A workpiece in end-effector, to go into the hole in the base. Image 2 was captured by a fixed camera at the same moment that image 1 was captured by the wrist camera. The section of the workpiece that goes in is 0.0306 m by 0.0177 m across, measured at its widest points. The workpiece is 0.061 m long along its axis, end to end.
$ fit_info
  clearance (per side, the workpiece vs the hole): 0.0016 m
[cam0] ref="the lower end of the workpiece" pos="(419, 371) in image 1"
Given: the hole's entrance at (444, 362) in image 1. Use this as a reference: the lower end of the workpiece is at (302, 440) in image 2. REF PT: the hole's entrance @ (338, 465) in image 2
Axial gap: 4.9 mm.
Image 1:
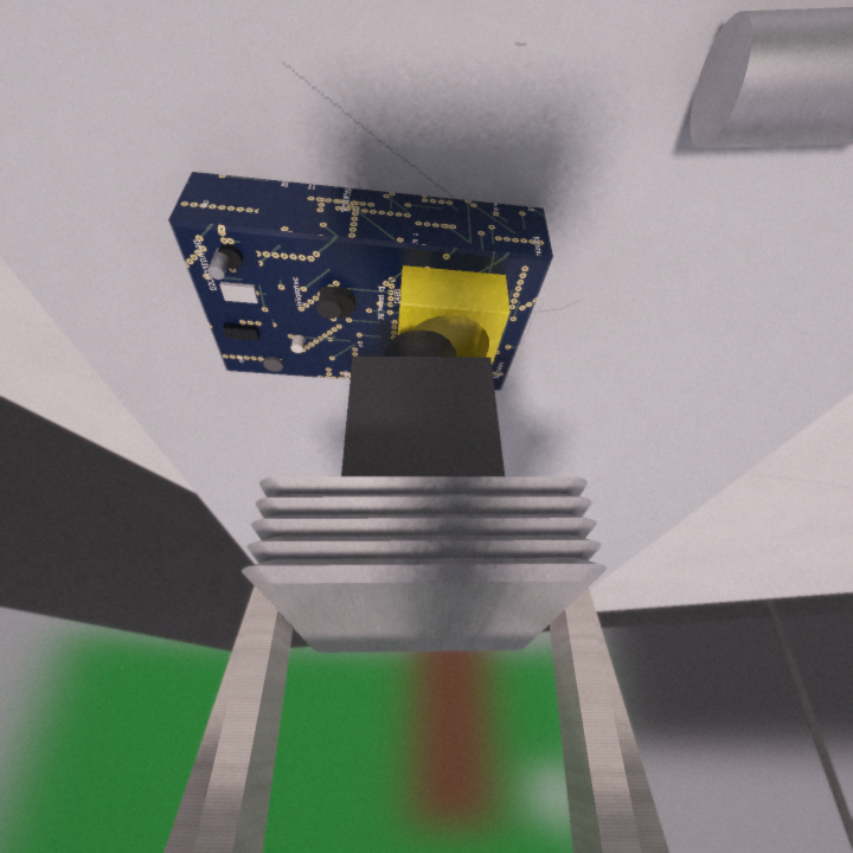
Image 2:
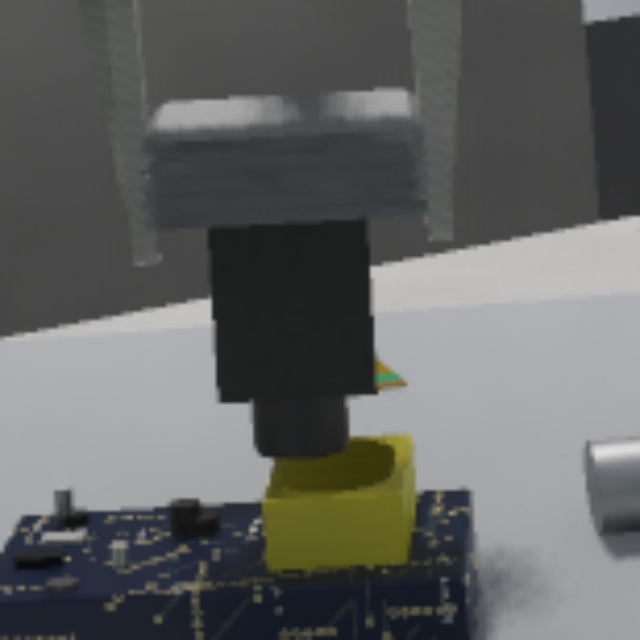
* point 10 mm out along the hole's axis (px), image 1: (444, 392)
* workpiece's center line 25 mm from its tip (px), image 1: (420, 455)
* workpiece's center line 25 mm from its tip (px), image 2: (294, 307)
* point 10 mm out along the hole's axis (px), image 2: (334, 413)
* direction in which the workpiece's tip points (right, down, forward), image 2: [0.06, 1.00, 0.05]
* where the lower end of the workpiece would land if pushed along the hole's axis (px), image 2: (304, 465)
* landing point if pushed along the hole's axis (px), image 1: (420, 356)

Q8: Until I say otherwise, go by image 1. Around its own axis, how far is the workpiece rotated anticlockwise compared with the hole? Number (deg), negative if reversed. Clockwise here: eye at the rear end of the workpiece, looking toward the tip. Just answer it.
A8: 4

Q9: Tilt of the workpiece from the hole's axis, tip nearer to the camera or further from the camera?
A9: further

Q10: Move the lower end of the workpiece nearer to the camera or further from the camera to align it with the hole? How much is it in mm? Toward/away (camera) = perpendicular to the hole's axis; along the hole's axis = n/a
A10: 2.2 mm further

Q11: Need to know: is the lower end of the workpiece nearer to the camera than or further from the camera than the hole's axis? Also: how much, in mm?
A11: 2.2 mm nearer

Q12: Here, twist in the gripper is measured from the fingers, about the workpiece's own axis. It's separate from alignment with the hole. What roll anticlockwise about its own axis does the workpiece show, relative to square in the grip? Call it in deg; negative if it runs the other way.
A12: -1

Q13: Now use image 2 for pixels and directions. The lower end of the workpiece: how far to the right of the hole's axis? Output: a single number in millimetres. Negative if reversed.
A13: -6.4

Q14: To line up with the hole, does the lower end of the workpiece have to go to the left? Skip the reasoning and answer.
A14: no
